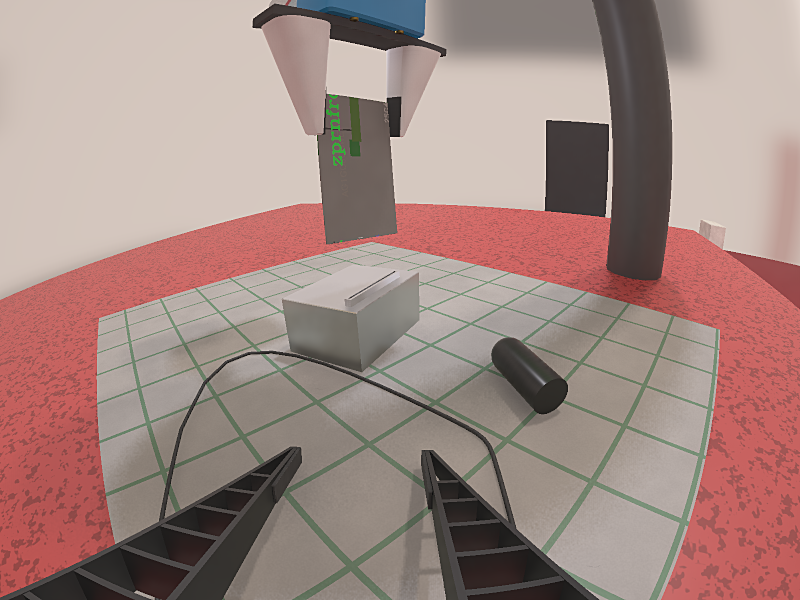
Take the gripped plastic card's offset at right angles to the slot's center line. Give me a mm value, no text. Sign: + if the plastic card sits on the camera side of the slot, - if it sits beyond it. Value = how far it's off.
-3.0

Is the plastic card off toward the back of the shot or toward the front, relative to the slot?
Toward the back

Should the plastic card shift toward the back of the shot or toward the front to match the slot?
Toward the front

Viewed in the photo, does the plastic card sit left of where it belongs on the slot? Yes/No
Yes

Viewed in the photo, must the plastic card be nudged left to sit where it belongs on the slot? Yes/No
No

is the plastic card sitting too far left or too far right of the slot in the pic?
too far left

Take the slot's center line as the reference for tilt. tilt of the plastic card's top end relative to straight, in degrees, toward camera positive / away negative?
-7°
